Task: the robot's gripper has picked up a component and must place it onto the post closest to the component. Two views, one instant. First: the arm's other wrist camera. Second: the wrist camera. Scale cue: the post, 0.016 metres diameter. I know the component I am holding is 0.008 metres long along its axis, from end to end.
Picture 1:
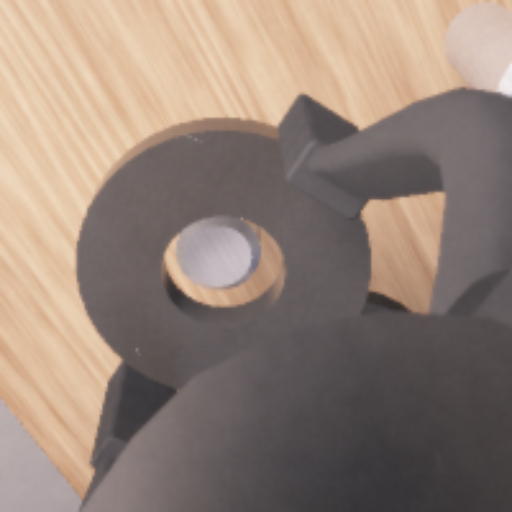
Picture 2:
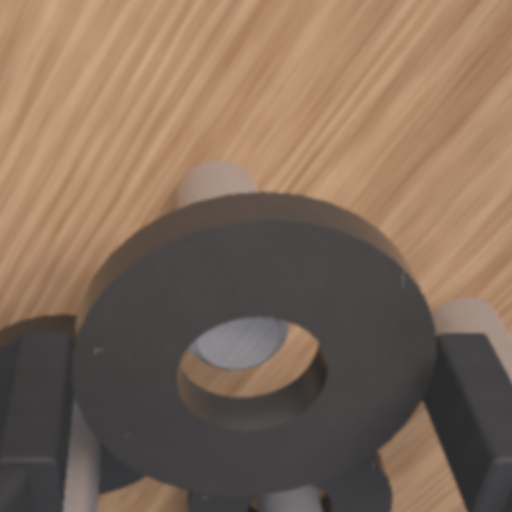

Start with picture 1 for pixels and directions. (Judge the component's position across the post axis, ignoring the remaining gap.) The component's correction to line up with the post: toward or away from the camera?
Away

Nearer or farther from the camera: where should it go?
farther

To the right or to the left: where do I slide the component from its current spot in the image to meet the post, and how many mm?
To the left, 1.1 mm
